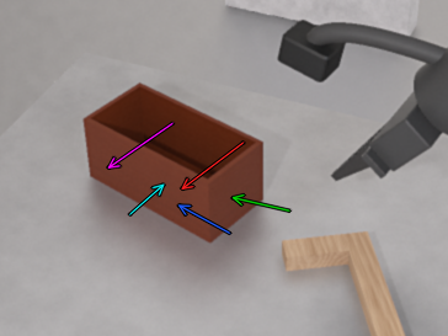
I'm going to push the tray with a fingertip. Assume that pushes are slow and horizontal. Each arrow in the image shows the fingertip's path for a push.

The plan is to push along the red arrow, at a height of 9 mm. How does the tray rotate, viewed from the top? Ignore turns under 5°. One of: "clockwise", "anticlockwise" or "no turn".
clockwise
